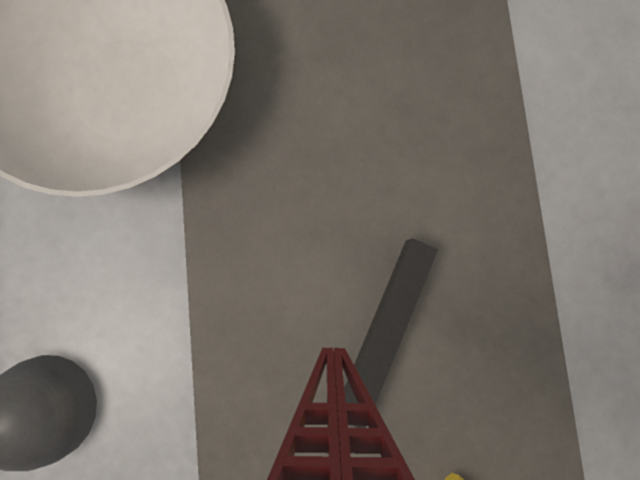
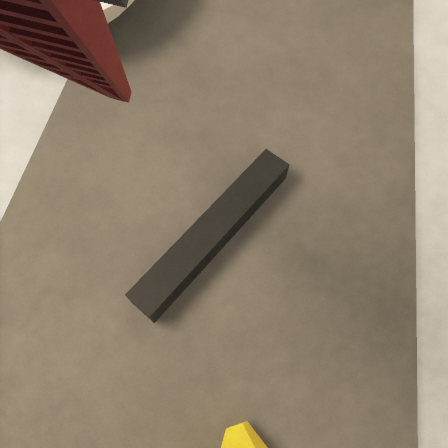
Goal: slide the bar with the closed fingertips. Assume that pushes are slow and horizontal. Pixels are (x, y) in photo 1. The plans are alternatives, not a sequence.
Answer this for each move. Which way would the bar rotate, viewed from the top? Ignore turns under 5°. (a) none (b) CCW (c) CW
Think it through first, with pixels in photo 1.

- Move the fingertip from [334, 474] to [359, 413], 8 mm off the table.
Center of mass: [386, 329]
Looking along the push, its line passes 4 mm right of the center of mass.
That leaves almost no lever to turn it.
Answer: a

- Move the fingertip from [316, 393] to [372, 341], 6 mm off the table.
Center of mass: [386, 329]
The line of the push goes through the center of mass.
The fingertip meets that side 65° from head-on, so it slides along it, and the force ends up right of the center of mass.
That turns it counterclockwise.
Answer: b

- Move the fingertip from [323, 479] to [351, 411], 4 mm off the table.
Center of mass: [386, 329]
The line of the push goes through the center of mass.
That leaves almost no lever to turn it.
Answer: a

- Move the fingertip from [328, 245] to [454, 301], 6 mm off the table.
Center of mass: [386, 329]
Looking along the push, its line passes 36 mm left of the center of mass.
Pushing on the left turns it clockwise.
Answer: c

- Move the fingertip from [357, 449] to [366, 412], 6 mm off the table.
Center of mass: [386, 329]
The line of the push goes through the center of mass.
That leaves almost no lever to turn it.
Answer: a
